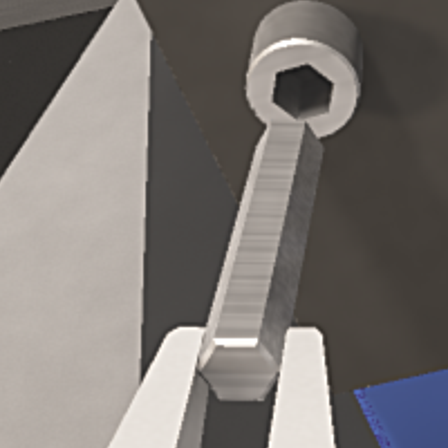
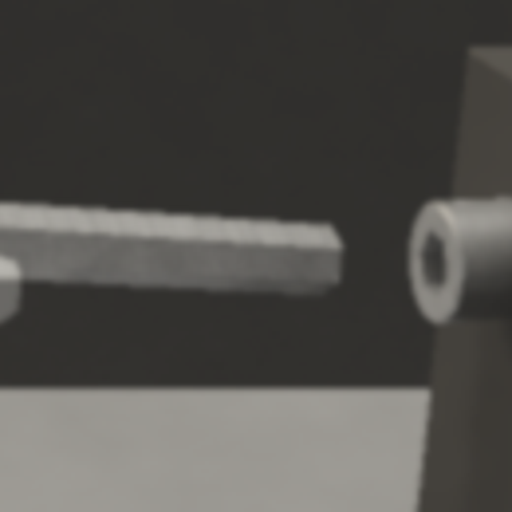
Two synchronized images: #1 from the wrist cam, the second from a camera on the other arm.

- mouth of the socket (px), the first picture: (302, 92)
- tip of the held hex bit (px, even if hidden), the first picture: (290, 145)
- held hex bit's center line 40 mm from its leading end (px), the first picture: (245, 342)
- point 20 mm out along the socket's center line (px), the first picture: (289, 187)
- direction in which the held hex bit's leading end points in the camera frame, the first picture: [0.01, -0.58, 0.81]
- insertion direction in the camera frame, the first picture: [0.00, -0.68, 0.73]
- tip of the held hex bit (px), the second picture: (330, 261)
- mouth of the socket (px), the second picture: (433, 263)
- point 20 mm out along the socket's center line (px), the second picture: (273, 273)
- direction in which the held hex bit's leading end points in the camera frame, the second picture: [0.90, -0.04, 0.43]
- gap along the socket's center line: 13.1 mm
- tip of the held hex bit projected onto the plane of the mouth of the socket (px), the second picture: (434, 255)
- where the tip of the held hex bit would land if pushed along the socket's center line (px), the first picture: (299, 85)

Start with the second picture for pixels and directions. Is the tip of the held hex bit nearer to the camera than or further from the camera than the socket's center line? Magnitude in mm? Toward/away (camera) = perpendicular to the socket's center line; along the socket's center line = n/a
nearer, 0.4 mm

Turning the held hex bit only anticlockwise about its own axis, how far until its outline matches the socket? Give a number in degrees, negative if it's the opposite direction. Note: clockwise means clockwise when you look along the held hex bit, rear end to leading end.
18

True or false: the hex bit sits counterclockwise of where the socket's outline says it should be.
False.

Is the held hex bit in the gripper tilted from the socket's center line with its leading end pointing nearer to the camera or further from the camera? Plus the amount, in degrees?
further, 4 degrees

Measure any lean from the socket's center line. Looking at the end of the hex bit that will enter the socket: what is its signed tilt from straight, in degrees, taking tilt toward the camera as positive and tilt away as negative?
-4°

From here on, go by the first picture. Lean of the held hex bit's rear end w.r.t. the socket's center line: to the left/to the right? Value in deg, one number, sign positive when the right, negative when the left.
-2

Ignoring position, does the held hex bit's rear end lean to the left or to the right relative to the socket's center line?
left

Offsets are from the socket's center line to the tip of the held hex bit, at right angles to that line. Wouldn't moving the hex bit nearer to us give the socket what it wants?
No

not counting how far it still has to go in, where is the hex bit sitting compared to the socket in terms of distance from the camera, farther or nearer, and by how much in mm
nearer, 0.9 mm
